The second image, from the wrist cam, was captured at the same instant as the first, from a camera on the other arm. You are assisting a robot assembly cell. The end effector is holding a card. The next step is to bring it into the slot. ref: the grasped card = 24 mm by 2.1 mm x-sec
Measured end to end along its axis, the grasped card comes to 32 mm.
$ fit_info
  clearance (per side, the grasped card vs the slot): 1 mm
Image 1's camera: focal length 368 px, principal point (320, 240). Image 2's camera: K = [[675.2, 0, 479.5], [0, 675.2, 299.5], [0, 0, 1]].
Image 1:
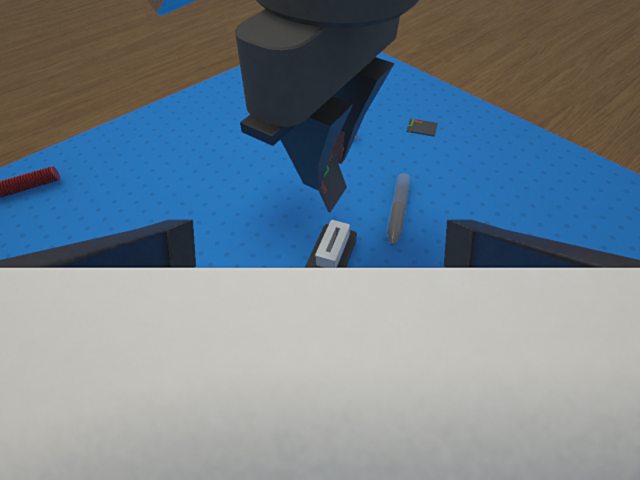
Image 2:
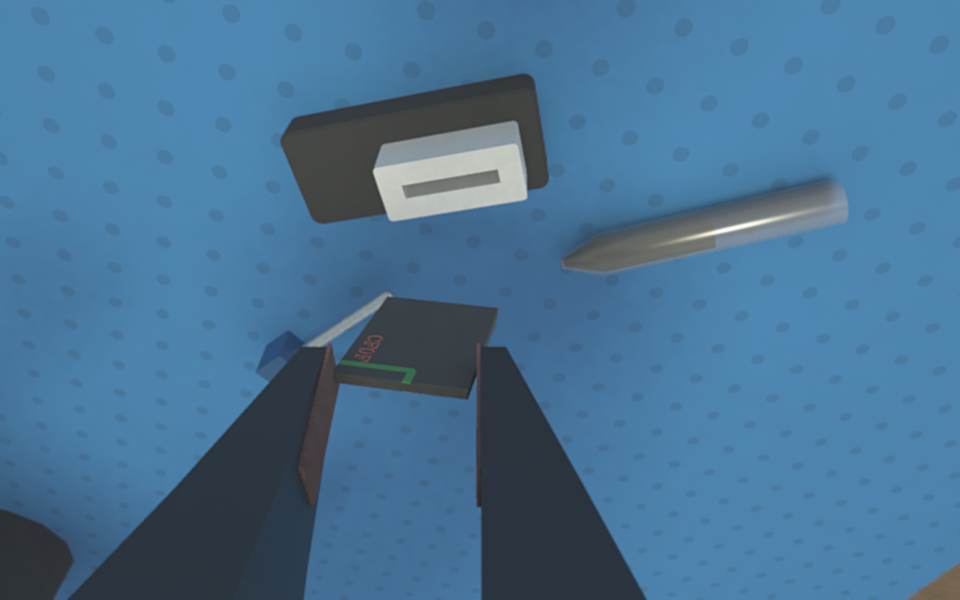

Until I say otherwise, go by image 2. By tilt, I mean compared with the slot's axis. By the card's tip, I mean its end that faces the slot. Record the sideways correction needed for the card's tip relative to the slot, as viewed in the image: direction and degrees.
Left, 10°
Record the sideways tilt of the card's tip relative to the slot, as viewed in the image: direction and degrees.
Right, 10°
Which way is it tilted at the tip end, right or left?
right
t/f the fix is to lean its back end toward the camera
false
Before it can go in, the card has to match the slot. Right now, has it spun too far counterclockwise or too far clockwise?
clockwise
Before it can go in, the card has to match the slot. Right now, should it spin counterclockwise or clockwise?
counterclockwise
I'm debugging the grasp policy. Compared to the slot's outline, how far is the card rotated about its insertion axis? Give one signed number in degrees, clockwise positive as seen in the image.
12°
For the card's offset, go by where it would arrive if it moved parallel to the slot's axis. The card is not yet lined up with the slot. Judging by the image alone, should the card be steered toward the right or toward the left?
Toward the left
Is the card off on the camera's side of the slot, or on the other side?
the other side
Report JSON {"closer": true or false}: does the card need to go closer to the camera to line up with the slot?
{"closer": true}
